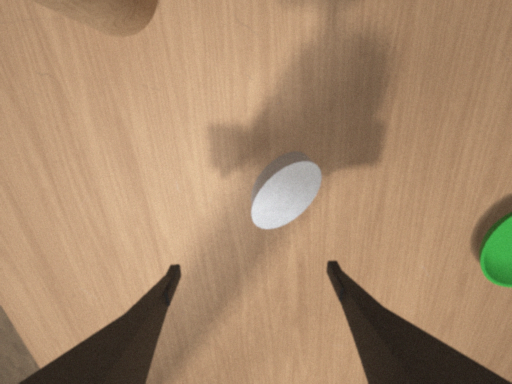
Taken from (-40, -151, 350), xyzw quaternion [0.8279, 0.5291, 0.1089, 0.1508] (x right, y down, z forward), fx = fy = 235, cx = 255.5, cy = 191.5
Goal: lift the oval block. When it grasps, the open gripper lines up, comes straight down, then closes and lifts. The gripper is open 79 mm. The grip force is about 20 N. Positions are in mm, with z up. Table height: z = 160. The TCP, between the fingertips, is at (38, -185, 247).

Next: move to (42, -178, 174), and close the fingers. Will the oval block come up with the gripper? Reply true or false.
false
